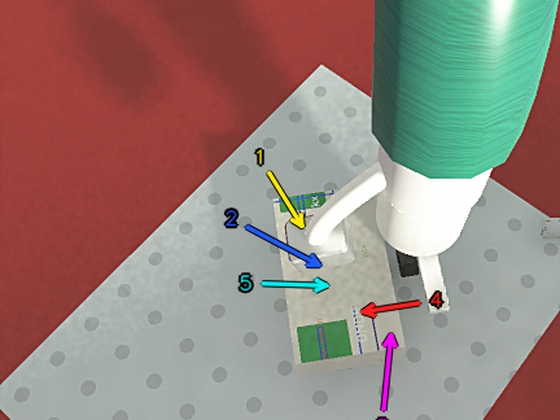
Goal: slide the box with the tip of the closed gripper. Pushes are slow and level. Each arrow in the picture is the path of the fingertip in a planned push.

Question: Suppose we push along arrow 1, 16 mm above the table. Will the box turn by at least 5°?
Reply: No

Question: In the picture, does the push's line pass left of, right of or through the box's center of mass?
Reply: Through it

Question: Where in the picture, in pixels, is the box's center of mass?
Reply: (336, 278)

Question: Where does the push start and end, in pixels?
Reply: From (269, 173) to (302, 226)
